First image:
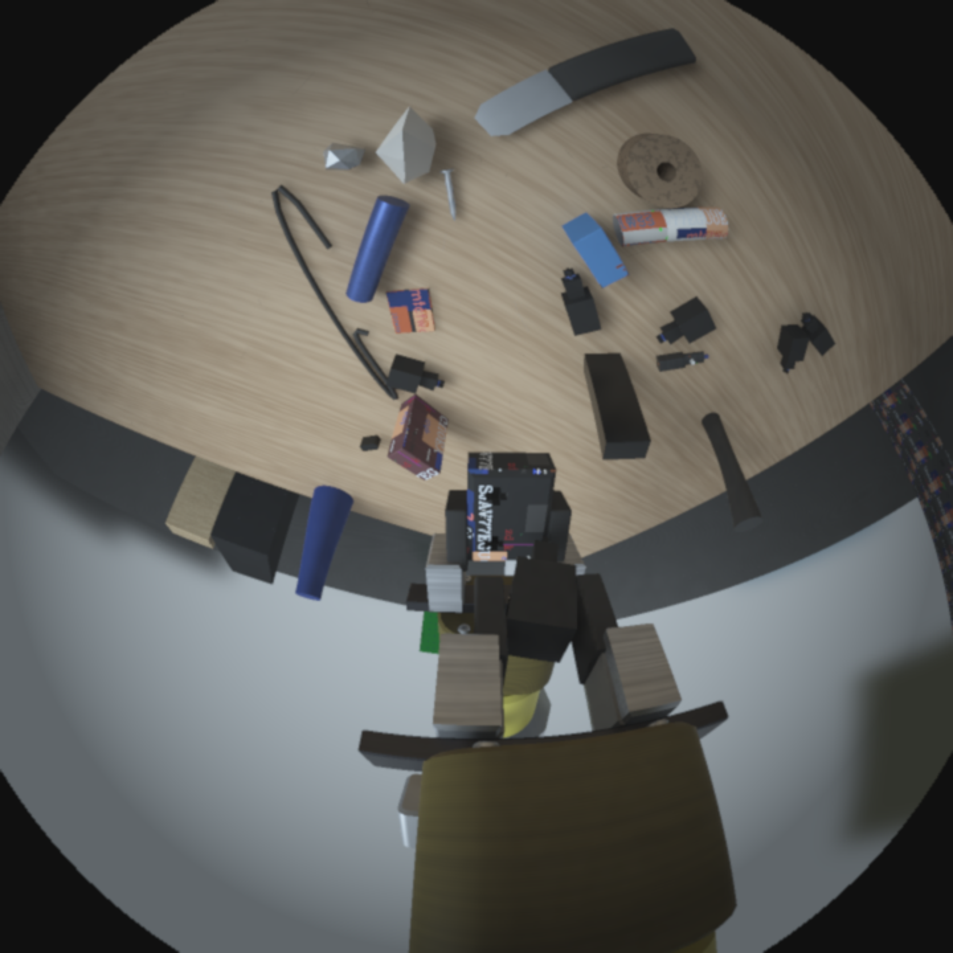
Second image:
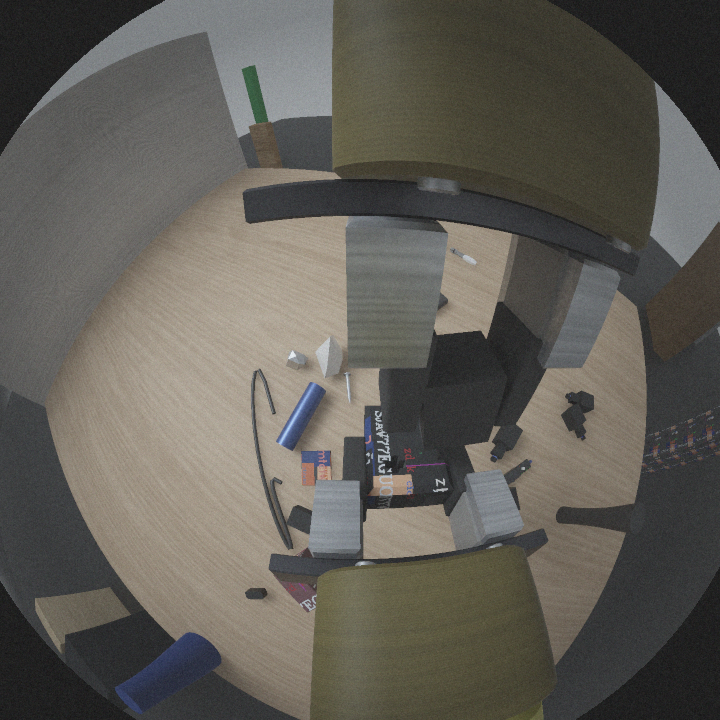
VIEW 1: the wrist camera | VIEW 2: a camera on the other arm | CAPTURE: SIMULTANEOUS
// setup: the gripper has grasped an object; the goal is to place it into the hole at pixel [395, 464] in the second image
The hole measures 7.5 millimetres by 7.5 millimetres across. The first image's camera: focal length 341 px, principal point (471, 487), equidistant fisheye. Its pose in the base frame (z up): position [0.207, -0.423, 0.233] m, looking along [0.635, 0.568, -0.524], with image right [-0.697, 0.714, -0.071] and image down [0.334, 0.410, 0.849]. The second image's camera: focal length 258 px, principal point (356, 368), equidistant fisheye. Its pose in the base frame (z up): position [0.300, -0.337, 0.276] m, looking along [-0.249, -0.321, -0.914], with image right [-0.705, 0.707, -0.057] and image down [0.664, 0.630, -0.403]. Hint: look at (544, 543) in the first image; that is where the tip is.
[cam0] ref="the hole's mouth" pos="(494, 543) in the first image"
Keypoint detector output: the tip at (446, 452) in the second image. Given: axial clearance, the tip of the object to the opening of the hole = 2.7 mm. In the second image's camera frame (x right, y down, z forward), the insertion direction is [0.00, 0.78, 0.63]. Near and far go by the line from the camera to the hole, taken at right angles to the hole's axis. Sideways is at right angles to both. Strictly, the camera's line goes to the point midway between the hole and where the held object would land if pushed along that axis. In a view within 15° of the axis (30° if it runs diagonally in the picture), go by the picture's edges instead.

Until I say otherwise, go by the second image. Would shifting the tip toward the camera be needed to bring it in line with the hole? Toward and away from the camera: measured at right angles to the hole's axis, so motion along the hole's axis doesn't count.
Yes

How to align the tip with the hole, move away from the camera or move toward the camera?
Toward

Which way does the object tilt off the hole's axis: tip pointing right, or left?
Right

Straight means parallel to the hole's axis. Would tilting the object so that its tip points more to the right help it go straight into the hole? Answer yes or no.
no

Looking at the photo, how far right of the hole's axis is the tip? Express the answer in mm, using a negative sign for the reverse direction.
16.0

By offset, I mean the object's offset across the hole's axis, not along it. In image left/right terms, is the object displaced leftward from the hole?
No

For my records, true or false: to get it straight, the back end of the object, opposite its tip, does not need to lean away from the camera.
False

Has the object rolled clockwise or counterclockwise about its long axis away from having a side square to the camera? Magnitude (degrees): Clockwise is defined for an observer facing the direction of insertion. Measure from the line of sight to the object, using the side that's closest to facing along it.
16 degrees counterclockwise
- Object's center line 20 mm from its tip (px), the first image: (541, 581)
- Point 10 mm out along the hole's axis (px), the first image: (495, 561)
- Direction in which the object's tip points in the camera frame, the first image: [0.21, -0.52, 0.83]
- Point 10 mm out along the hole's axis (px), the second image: (398, 449)
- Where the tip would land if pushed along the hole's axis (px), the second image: (444, 456)
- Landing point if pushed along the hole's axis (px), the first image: (543, 538)
